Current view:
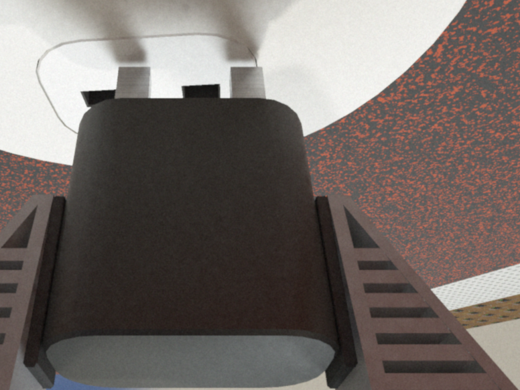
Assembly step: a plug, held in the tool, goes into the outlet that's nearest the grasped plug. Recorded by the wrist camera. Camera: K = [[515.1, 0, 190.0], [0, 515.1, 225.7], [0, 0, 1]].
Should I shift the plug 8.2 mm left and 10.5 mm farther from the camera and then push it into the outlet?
No. Swing the plug's tail end 12 degrees farther from the camera, pivoting on its tip. Twist it 4 degrees counterclockwise, as seen from its tail end. Then make that move, and guide it straight in.
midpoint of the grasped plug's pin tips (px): (190, 73)
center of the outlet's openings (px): (151, 95)
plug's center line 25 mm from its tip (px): (190, 169)
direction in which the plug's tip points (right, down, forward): [0.00, -0.83, 0.56]
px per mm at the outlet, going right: 4.6
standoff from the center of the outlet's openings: 2.0 mm
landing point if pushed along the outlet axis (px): (190, 64)
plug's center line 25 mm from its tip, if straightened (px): (192, 184)
